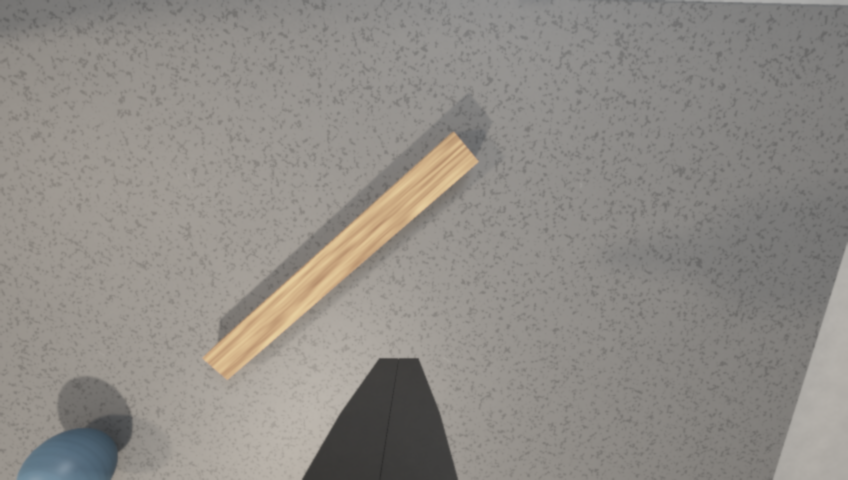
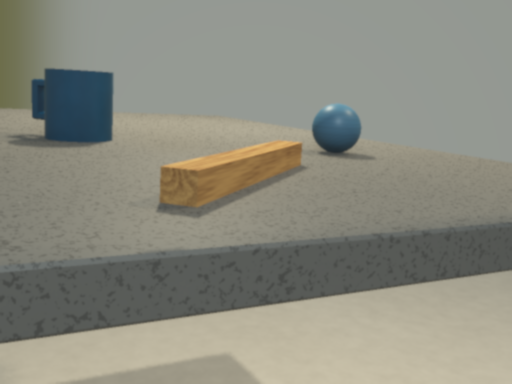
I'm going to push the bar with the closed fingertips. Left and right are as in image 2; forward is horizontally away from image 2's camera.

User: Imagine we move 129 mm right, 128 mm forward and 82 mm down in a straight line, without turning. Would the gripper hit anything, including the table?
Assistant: No
